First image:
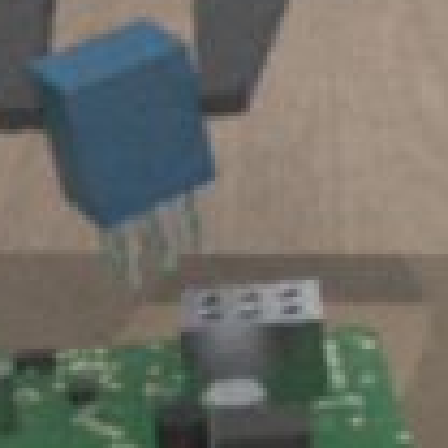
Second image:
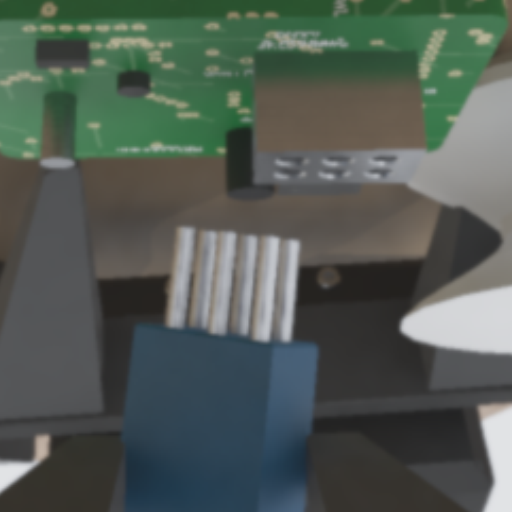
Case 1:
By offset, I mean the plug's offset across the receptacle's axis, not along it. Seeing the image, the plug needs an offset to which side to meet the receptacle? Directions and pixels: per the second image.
The right

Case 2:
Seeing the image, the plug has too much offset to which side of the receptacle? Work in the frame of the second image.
The left

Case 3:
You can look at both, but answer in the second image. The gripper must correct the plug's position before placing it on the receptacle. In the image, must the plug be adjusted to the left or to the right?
To the right

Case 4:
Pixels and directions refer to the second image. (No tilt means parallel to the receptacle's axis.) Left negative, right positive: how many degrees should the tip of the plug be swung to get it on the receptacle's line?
-7.9°

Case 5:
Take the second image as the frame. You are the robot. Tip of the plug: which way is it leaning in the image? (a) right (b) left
a

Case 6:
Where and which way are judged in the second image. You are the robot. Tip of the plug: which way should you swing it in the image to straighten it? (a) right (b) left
b

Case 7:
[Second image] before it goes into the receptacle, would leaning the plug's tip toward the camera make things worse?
yes

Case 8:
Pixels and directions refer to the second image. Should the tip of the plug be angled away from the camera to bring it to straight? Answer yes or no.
yes

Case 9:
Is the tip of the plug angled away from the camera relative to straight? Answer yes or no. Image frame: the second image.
no
